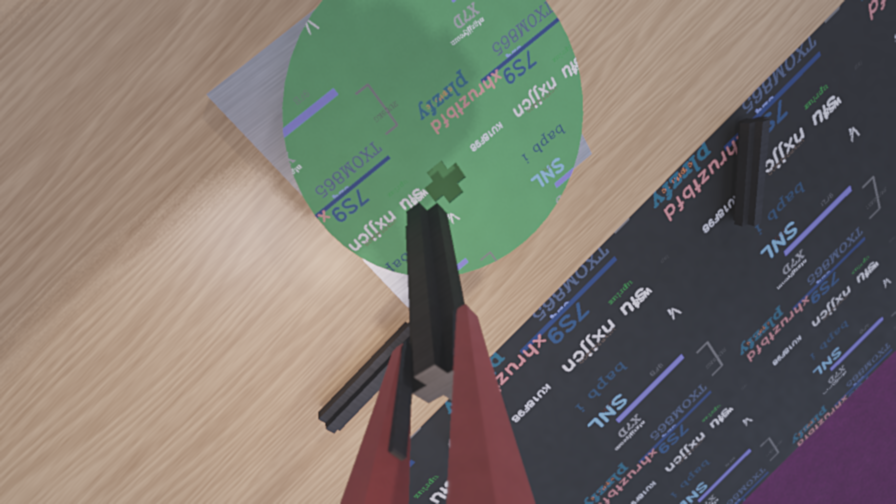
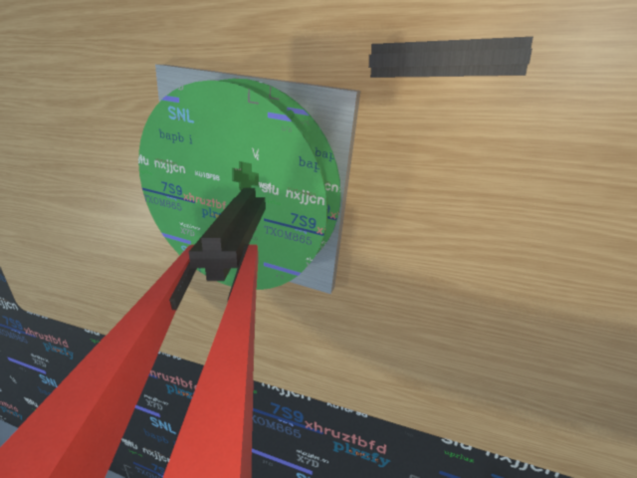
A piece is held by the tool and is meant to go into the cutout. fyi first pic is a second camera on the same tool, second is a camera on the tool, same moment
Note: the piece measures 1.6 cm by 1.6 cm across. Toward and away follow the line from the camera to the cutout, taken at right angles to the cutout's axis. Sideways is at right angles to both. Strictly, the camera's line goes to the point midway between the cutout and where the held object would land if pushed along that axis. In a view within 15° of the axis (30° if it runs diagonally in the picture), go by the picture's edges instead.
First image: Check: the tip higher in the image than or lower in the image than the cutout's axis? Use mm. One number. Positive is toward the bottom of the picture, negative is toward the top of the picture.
8.6
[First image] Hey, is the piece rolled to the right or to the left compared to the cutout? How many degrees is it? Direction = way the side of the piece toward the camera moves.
Left, 6 degrees
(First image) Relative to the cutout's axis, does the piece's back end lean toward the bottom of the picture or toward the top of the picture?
Down
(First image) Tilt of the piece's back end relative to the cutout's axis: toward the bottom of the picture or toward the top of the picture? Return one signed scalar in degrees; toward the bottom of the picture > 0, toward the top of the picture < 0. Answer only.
17
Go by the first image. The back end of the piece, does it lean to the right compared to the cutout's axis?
No
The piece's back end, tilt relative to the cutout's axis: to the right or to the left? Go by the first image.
Left
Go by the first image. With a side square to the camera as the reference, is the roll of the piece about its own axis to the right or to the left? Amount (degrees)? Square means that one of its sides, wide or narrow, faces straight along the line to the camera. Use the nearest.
Left, 35 degrees
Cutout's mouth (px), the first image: (445, 182)
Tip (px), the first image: (426, 219)
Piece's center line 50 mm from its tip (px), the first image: (437, 315)
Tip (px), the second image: (250, 202)
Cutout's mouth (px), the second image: (245, 177)
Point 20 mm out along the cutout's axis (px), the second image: (226, 187)
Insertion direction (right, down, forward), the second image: [0.35, -0.41, 0.84]
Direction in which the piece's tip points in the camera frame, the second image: [0.00, -0.36, 0.93]
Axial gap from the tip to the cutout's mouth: 26.3 mm
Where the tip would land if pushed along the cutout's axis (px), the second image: (273, 188)
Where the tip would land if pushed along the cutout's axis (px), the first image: (409, 204)
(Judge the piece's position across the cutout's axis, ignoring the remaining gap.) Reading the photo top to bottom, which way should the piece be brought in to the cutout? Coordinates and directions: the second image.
Toward the top
